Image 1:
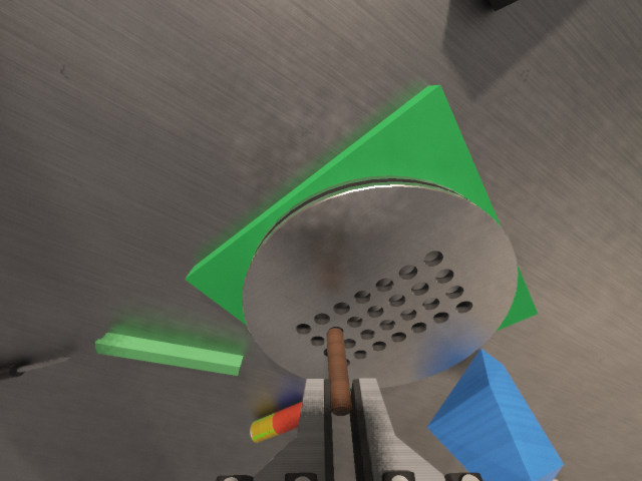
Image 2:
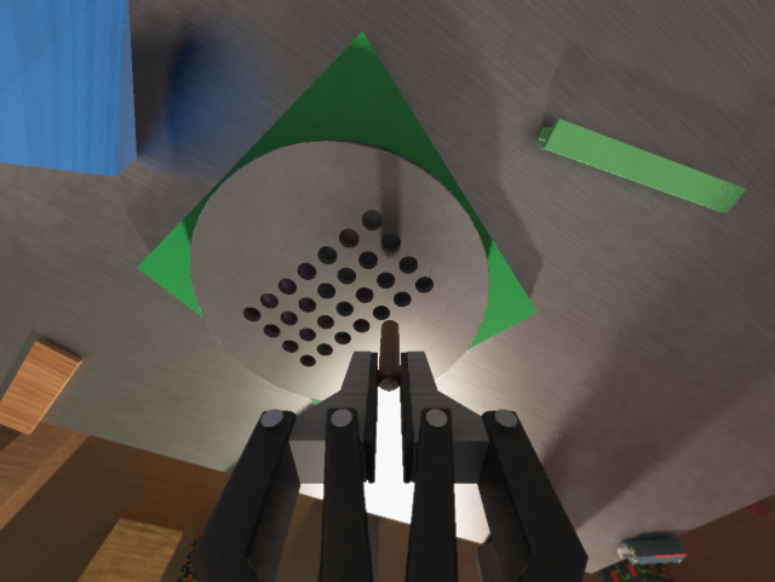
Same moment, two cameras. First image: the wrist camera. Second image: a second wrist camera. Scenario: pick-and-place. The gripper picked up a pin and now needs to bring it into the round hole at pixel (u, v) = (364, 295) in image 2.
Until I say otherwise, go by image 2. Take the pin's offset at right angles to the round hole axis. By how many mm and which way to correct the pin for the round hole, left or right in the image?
11 mm left

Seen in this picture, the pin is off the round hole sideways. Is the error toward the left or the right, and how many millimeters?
Toward the right, 11 mm

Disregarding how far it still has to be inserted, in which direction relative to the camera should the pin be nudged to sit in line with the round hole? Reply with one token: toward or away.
toward

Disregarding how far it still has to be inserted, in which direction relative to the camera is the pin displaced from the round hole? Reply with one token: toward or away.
away

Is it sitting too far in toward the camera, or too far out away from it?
Too far out away from it
